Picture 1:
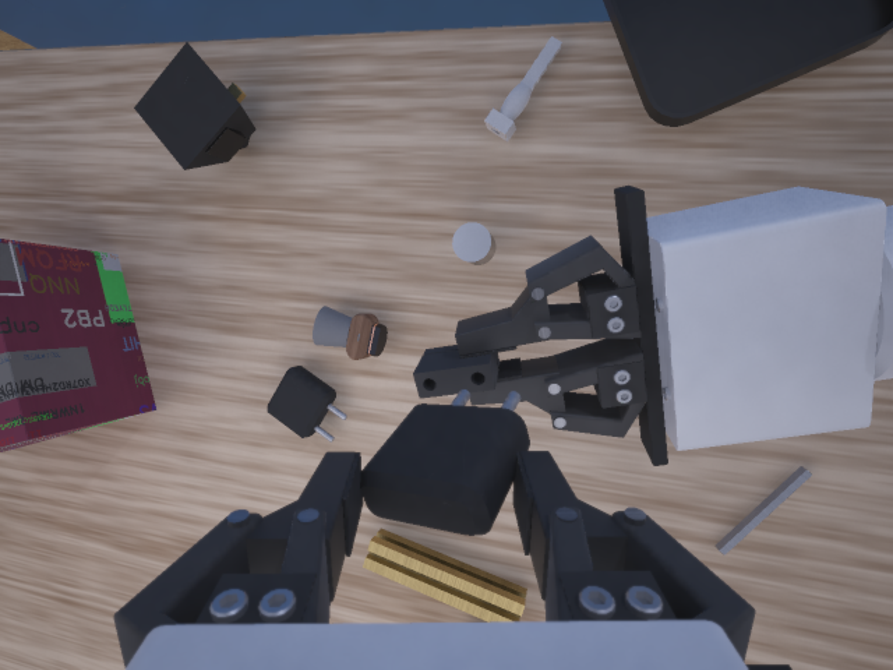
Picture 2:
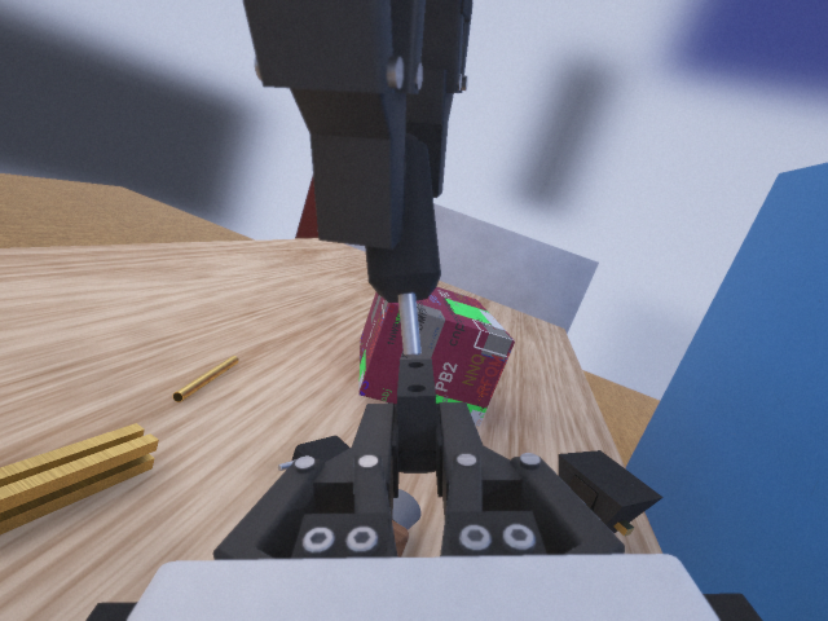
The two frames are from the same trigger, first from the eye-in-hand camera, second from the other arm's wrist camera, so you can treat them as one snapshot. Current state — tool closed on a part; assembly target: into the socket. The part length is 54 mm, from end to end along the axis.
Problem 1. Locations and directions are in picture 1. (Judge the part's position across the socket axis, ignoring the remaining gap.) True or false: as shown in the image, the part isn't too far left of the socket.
True
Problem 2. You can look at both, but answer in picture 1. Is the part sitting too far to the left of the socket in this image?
No
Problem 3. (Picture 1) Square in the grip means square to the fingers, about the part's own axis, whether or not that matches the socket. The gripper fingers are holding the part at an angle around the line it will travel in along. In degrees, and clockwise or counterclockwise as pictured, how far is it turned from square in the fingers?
18 degrees, counterclockwise
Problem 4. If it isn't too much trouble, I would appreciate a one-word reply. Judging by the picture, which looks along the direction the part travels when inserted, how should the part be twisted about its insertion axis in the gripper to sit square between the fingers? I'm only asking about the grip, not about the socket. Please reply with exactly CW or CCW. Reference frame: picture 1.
CW
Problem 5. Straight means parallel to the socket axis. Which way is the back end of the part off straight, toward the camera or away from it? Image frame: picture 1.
Away from the camera, by 12°.
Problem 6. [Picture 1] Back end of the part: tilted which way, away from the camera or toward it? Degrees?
Away from the camera, 12°
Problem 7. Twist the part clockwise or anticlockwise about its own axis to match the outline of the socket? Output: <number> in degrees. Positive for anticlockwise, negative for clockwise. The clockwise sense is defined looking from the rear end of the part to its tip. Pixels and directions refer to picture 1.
-1
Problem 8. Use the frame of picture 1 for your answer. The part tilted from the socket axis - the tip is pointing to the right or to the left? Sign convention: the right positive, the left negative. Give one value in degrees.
14
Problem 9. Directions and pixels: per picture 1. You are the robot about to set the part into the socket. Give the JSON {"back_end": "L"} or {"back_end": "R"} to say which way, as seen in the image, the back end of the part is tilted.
{"back_end": "L"}
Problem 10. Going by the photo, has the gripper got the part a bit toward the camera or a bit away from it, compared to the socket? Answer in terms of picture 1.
A bit toward the camera, 5.9 mm.
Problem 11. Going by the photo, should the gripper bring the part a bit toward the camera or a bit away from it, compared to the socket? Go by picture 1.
A bit away from the camera, 5.9 mm.
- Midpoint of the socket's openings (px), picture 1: [453, 381]
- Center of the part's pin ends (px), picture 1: [489, 394]
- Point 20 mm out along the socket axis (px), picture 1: [443, 408]
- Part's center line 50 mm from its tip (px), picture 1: [421, 500]
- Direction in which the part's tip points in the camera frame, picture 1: [0.44, -0.48, 0.76]
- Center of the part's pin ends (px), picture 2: [413, 354]
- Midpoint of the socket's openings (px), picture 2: [416, 375]
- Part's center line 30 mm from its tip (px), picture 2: [402, 245]
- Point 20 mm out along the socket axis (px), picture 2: [415, 313]
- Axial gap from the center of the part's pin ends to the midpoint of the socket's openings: 1.22 cm
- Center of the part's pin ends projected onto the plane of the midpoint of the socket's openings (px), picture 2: [413, 396]
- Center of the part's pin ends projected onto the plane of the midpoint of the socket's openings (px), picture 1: [493, 378]
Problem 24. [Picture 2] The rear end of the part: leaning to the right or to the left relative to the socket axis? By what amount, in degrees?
Left, 5°
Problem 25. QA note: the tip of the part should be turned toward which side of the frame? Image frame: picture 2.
Left
